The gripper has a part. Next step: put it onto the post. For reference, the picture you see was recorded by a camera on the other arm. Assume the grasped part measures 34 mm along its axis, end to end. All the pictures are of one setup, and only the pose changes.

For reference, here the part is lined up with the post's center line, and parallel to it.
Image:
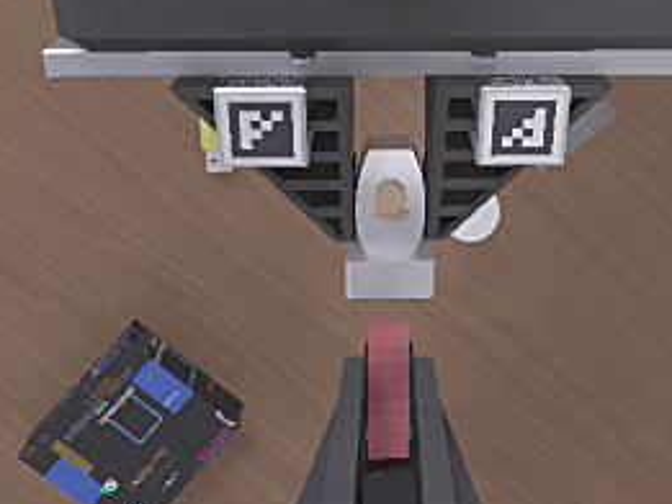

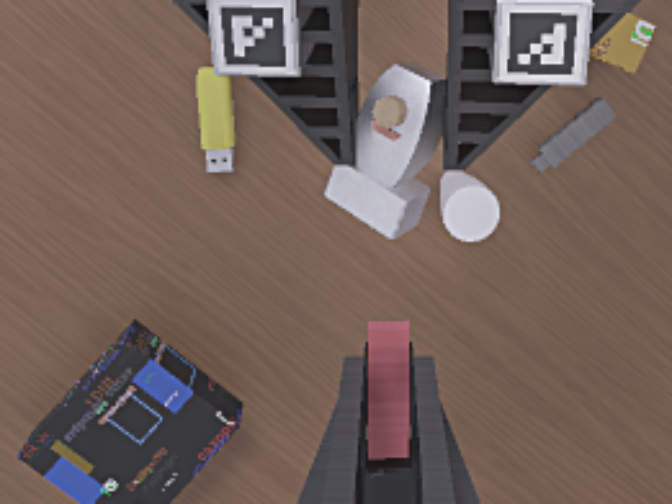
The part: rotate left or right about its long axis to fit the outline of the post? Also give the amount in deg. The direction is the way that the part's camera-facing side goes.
32.7 degrees right
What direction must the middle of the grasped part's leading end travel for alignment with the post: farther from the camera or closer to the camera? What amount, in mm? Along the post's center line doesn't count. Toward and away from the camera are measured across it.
0 mm
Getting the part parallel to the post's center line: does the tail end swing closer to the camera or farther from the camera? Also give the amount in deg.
1.8 degrees closer
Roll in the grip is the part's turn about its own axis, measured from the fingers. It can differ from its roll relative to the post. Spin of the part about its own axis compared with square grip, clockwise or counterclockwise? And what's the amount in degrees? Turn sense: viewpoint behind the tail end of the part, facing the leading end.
25.8 degrees clockwise
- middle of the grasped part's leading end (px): [370, 210]

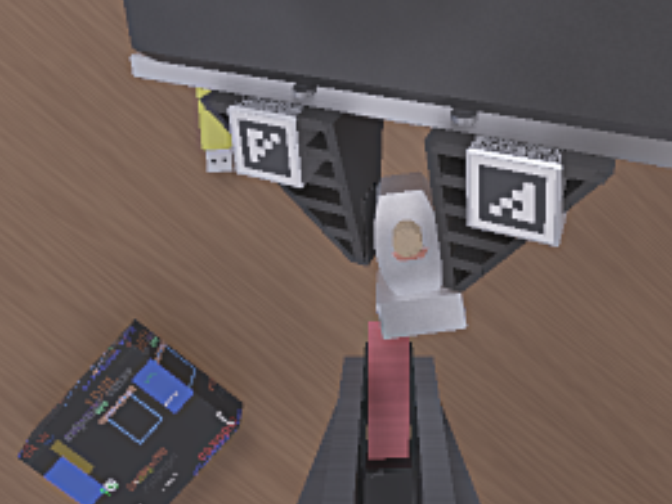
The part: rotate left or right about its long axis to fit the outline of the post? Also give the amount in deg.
2.3 degrees right
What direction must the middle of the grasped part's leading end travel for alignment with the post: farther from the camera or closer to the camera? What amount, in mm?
1 mm closer
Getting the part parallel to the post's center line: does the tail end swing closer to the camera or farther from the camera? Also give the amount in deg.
1.5 degrees farther
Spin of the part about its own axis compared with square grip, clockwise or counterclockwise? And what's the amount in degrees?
23.0 degrees counterclockwise
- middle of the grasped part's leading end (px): [423, 315]

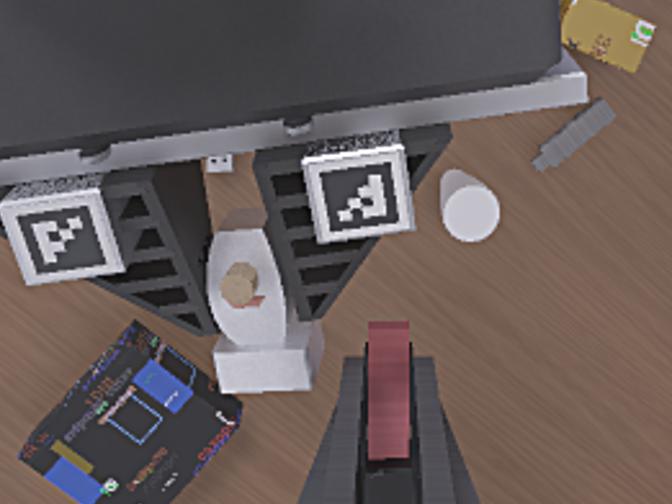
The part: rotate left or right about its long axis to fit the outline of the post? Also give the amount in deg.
7.1 degrees right
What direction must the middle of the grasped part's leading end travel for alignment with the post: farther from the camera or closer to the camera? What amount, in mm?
14 mm farther
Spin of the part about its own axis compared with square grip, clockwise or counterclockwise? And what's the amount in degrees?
7.1 degrees clockwise
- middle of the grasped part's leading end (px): [274, 368]

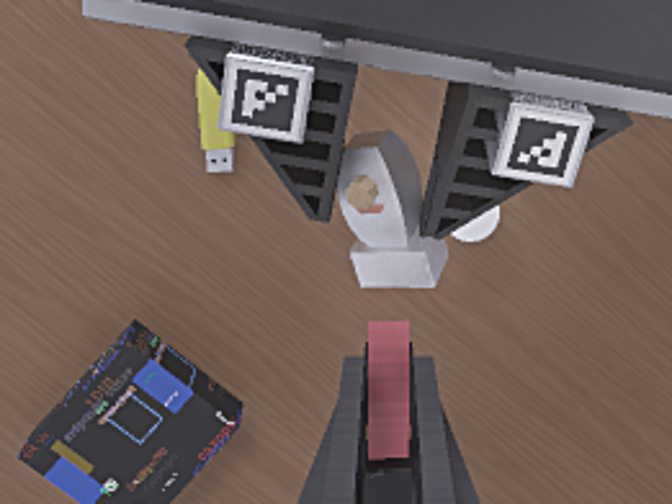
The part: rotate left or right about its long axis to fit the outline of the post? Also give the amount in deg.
23.7 degrees right
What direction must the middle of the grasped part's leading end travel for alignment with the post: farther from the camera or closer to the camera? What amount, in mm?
5 mm closer
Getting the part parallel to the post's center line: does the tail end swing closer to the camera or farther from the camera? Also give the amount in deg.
0.1 degrees closer
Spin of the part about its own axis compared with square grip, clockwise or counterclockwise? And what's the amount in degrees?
24.0 degrees clockwise
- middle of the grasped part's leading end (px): [405, 270]

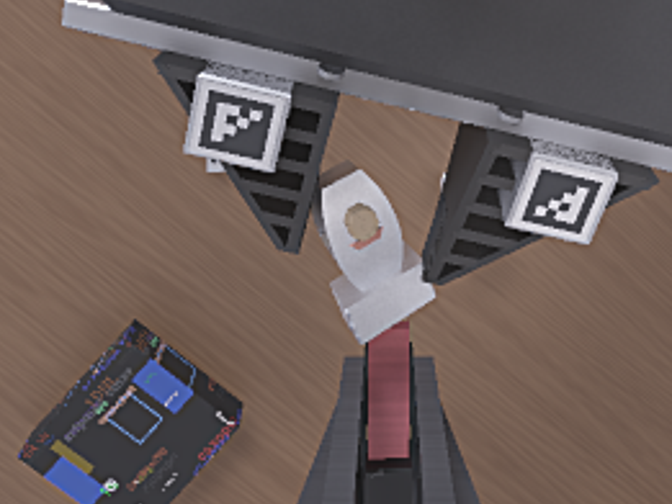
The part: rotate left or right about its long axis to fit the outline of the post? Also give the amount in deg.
21.5 degrees left
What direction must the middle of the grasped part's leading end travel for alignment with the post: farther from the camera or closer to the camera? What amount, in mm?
4 mm farther
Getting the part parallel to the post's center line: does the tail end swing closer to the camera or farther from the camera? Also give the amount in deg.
0.5 degrees closer
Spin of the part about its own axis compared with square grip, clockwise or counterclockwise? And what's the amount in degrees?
20.8 degrees counterclockwise
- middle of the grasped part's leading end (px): [389, 307]
